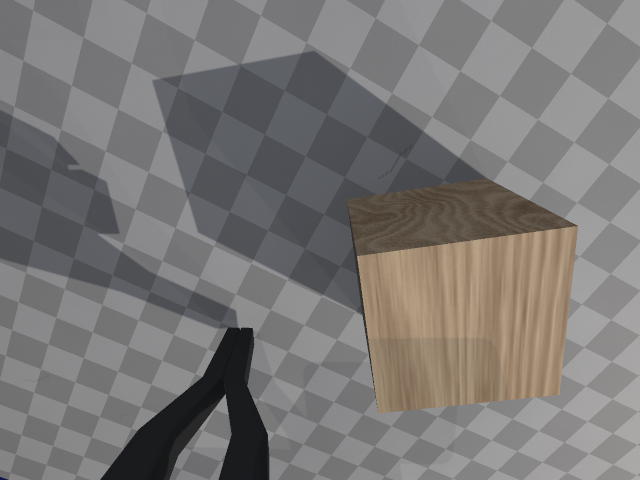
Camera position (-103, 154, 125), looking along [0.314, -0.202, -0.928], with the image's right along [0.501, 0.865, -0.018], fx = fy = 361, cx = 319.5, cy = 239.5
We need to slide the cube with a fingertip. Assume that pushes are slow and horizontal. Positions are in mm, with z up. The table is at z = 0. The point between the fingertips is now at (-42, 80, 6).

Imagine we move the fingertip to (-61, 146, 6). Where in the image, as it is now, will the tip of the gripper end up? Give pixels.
(366, 218)

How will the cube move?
It slides, and turns clockwise by about 30° (seen from above).
